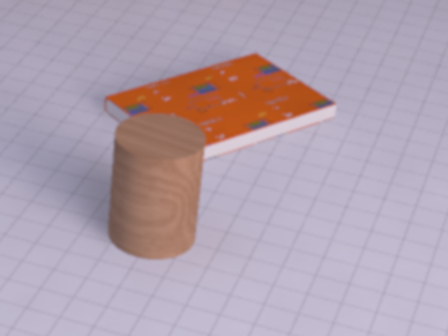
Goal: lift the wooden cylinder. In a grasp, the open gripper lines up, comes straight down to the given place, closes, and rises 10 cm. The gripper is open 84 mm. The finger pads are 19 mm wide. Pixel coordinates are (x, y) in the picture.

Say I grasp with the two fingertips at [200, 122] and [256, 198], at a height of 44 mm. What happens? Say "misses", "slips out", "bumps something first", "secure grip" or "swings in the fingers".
misses
